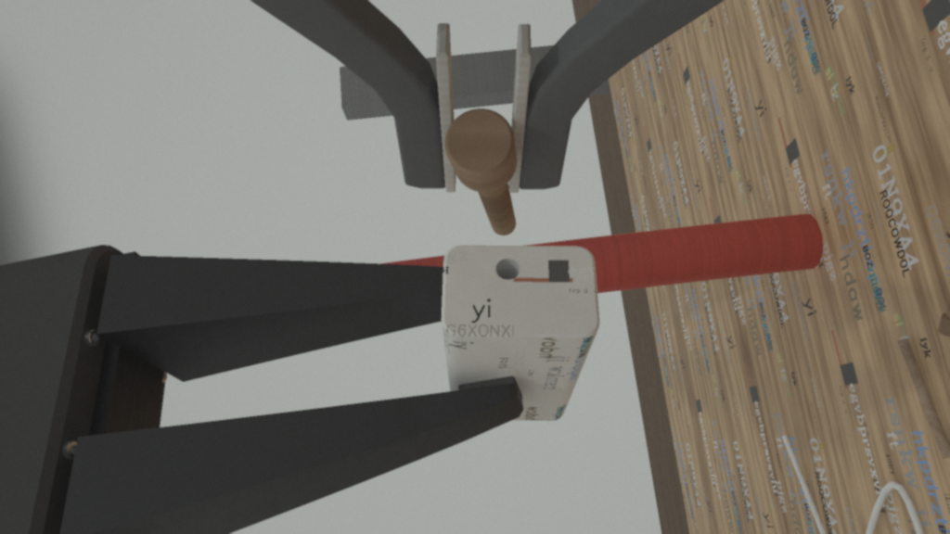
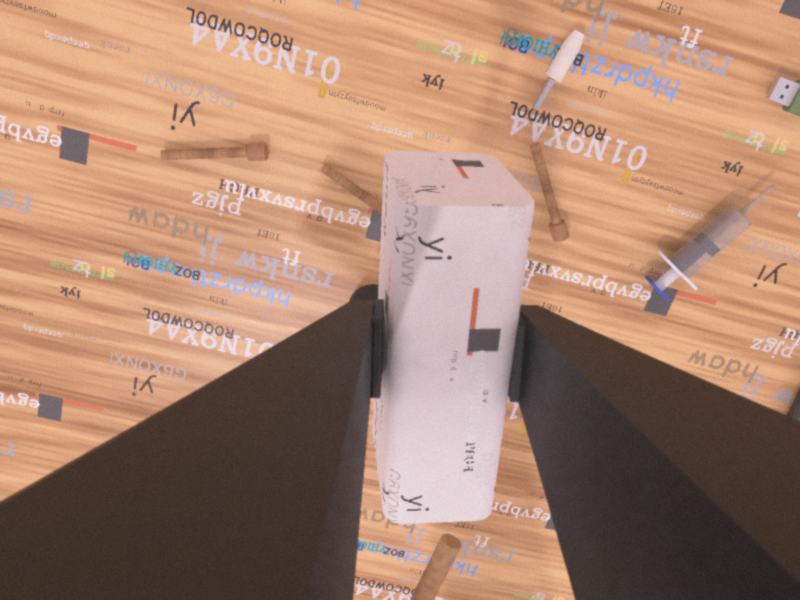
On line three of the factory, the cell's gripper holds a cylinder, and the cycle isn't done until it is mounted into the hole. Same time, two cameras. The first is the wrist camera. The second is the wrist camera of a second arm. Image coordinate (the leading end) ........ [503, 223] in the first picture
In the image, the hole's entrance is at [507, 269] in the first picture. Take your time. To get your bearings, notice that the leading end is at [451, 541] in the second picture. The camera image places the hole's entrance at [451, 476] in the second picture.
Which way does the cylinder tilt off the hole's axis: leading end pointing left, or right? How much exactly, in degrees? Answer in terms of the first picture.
Right, 4 degrees

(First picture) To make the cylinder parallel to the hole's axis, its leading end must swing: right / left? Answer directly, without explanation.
Left

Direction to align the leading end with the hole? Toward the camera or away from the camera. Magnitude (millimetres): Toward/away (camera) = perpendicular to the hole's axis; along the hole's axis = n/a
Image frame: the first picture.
Toward, 1.2 mm

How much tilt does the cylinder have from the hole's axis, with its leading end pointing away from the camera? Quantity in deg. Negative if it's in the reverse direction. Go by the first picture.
20

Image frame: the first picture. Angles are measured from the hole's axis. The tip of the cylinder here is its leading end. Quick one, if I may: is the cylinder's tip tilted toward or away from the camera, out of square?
Away

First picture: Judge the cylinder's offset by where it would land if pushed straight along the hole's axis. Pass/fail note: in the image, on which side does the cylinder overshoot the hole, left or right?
Left

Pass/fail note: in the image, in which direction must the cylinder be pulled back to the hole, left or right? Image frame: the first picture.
Right
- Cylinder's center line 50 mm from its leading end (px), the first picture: [483, 156]
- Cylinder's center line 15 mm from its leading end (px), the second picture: [428, 586]
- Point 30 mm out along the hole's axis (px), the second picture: [442, 567]
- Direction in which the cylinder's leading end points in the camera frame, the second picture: [0.38, -0.88, -0.28]
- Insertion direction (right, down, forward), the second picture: [0.05, -0.90, -0.44]
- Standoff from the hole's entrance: 19.3 mm
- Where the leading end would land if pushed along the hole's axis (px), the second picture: [458, 480]
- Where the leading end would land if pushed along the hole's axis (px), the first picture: [501, 264]

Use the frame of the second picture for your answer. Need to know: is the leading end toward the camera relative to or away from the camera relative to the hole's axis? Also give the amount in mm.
Toward, 1.3 mm

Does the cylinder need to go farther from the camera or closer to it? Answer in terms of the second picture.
Farther from the camera, by 1.3 mm.
